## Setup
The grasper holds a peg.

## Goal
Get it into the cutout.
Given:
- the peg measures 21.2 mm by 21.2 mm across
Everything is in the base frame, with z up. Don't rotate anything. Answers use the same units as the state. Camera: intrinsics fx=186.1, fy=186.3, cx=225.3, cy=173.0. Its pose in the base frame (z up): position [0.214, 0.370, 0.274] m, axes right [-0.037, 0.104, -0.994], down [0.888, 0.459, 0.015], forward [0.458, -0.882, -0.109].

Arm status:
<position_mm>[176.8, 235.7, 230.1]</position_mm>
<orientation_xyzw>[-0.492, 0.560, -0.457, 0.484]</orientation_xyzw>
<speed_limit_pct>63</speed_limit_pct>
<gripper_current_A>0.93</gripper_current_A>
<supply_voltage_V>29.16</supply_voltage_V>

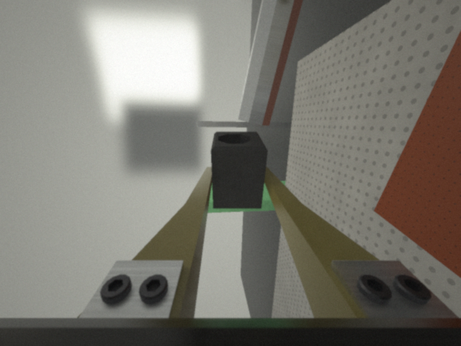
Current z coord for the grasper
230.1 mm
